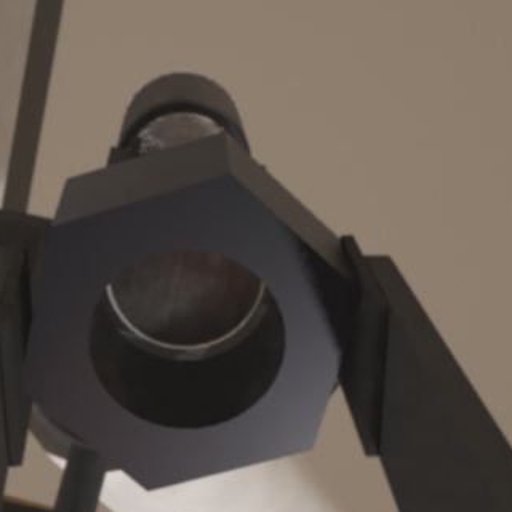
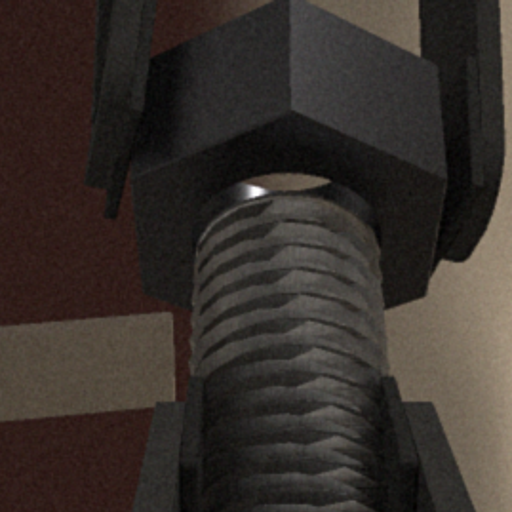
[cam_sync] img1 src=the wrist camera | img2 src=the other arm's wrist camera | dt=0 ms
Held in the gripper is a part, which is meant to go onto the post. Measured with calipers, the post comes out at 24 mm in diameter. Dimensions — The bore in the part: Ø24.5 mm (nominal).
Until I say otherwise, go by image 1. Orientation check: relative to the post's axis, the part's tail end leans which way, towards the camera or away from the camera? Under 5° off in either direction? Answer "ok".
ok
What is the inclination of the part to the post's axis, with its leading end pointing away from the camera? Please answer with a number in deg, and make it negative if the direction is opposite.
-3
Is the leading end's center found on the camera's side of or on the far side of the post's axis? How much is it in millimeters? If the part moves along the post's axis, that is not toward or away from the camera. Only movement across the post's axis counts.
0.2 mm to the far side
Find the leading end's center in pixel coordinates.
(185, 281)
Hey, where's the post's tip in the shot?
(185, 275)
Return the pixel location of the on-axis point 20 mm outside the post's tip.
(186, 324)
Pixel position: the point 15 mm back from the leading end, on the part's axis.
(186, 324)
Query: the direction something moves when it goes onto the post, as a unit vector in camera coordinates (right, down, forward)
[0.04, -0.33, 0.94]
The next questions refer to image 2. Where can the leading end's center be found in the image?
(286, 241)
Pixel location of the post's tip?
(286, 255)
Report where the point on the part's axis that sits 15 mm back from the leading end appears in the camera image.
(286, 156)
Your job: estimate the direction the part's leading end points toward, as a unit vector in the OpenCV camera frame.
[-0.01, 0.85, -0.53]
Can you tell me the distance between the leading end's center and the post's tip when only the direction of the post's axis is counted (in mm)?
2.3
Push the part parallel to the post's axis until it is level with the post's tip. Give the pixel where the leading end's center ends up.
(286, 254)
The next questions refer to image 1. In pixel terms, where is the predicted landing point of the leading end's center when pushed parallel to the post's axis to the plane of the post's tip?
(185, 276)
